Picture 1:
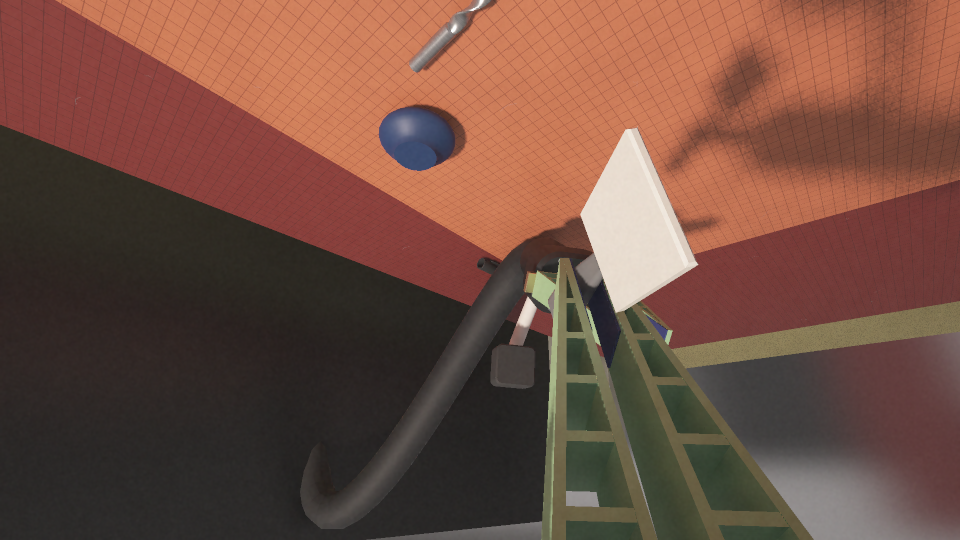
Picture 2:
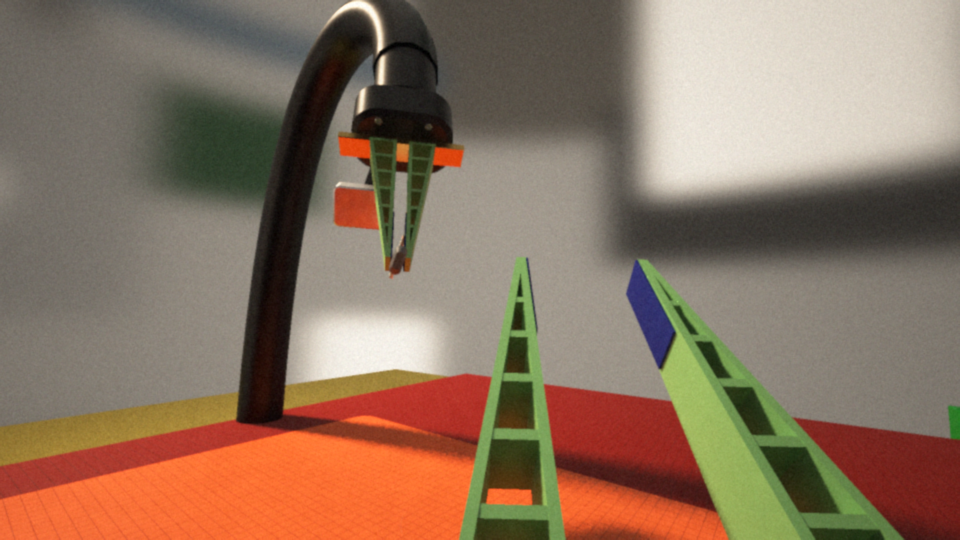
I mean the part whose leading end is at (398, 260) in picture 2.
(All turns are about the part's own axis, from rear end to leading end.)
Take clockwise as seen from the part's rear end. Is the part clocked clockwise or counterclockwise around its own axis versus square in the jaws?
Counterclockwise

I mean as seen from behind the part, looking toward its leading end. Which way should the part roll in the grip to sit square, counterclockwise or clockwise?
Clockwise
